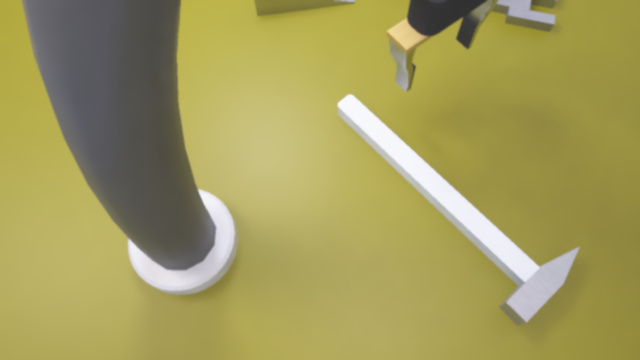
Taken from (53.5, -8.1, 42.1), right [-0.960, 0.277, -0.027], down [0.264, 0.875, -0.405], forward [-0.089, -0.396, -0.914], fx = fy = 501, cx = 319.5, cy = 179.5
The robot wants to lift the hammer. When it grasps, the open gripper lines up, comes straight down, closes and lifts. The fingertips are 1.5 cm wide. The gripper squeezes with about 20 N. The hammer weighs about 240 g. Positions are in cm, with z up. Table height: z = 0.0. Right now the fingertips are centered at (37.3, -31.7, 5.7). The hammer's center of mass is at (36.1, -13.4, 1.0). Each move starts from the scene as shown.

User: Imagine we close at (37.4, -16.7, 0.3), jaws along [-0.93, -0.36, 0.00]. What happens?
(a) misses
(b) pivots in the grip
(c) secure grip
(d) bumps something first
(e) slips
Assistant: c

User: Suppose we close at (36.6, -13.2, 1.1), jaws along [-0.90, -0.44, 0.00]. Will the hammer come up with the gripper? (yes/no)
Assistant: yes

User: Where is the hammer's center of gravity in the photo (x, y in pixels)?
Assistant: (518, 269)

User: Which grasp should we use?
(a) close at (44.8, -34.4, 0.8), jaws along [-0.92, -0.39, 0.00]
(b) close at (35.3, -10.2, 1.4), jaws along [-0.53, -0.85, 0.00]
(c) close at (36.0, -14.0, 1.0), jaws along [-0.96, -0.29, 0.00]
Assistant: (c)

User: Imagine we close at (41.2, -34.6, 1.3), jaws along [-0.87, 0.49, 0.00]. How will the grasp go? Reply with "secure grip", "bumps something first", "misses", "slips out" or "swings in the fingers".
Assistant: misses

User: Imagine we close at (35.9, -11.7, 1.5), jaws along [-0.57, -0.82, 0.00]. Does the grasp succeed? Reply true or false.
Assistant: true

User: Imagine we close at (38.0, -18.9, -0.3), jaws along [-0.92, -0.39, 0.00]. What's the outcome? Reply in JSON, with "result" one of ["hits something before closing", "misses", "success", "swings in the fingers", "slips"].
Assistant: {"result": "hits something before closing"}

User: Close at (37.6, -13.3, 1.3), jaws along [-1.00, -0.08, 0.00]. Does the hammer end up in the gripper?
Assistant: No

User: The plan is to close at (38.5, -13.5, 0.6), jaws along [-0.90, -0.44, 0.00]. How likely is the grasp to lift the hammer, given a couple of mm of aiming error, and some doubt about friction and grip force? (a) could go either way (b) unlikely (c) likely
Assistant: a

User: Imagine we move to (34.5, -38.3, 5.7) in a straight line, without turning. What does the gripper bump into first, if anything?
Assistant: Nothing
